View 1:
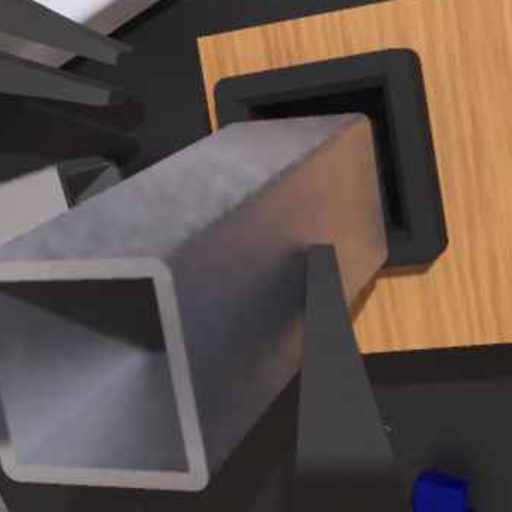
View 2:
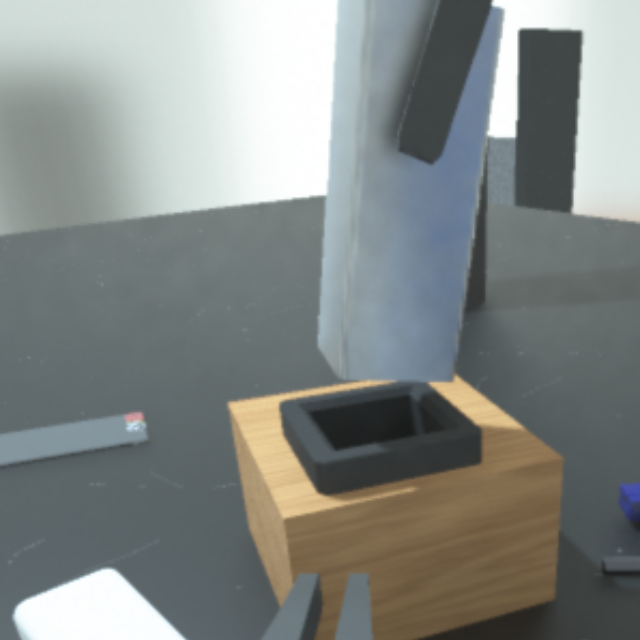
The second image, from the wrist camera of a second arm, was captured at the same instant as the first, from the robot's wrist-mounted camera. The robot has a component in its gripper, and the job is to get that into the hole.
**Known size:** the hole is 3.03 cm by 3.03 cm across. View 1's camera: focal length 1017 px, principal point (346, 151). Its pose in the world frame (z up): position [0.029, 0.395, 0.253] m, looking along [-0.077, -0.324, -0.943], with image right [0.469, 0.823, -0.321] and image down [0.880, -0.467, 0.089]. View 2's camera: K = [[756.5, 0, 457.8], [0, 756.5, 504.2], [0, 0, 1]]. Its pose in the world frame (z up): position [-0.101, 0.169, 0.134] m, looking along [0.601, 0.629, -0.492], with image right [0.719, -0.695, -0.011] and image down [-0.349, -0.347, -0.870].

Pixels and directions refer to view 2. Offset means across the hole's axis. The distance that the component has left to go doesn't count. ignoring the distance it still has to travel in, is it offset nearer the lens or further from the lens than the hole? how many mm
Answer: further from the lens, 2.2 mm
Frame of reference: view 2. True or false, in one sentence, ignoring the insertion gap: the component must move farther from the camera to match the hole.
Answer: False, it must not move farther from the camera.
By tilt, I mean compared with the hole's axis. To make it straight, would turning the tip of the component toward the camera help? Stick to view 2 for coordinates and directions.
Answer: No
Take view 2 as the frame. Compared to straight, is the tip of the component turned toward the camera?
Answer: Yes
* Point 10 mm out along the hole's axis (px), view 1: (304, 173)
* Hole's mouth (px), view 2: (376, 415)
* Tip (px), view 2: (384, 362)
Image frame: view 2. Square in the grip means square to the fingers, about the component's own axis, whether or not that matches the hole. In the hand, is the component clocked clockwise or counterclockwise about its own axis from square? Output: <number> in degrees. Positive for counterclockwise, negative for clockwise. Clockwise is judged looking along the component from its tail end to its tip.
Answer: 8.3
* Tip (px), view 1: (306, 192)
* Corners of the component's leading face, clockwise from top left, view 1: (224, 123), (368, 112), (389, 263), (248, 267)
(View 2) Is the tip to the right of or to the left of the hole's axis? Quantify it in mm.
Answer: 3.0 mm right
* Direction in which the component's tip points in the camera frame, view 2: [-0.14, 0.89, 0.44]
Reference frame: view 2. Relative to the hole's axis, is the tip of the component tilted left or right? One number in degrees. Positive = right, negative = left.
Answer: -8.7
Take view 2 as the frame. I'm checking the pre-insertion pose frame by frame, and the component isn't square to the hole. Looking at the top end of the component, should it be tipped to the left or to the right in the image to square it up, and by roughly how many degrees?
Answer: To the left, about 8.7°
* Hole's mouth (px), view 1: (321, 168)
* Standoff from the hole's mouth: 13.8 mm
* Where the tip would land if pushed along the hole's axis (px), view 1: (329, 184)
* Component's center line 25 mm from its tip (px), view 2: (393, 264)
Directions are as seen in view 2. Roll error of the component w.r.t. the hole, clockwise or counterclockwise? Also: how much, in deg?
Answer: 4.1° clockwise
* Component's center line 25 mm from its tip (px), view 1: (256, 233)
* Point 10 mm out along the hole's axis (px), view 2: (373, 379)
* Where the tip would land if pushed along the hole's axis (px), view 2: (387, 411)
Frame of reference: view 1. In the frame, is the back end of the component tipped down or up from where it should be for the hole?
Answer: down
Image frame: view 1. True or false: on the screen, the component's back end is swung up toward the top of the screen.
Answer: False
